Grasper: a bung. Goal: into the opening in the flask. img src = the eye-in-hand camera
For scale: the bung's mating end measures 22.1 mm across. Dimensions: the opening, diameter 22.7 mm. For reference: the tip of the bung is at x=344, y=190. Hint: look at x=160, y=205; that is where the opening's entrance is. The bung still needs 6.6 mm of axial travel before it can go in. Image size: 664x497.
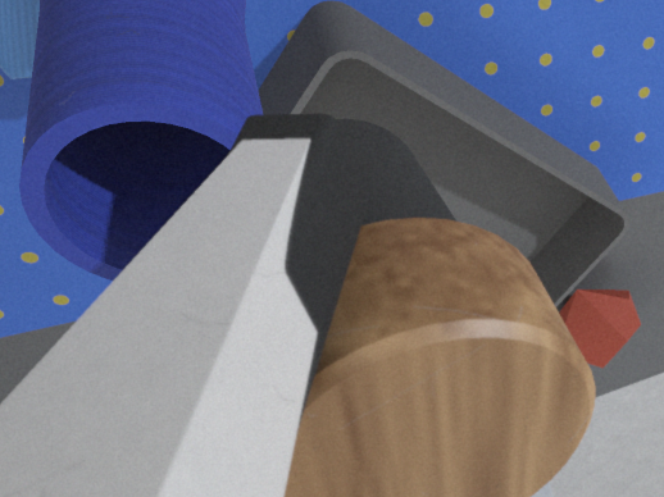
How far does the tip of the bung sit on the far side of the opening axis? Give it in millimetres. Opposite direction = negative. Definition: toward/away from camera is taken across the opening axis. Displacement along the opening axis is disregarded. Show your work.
Leading end at x=344, y=190, opening at x=160, y=205
Gap along the axis ≈ 6.6 mm
Pushed straight in, it lands at x=335, y=159
Its miss has a component of 35.5 px closer to the camera
Scale that way ≈ 6.87 px/mm
Offset = 35.5 / 6.87 = 5.2 mm
Answer: -5.2

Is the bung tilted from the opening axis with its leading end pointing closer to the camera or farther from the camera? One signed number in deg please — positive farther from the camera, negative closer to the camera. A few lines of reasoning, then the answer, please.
Leading end at x=344, y=190
30 mm back along its center line: x=406, y=360
If it were straight, that would be at x=397, y=369
The difference has a component of 7.2 px closer to the camera
At about 6.71 px/mm, that's 7.2 / 6.71 = 1.1 mm
Its rear end leans asin(1.1 / 30) = 2° that way, so its leading end points farther from the camera
Answer: 2

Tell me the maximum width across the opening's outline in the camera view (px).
219 px

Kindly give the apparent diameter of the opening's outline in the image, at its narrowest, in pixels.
152 px

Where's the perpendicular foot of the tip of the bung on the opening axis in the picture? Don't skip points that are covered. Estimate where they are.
x=162, y=239
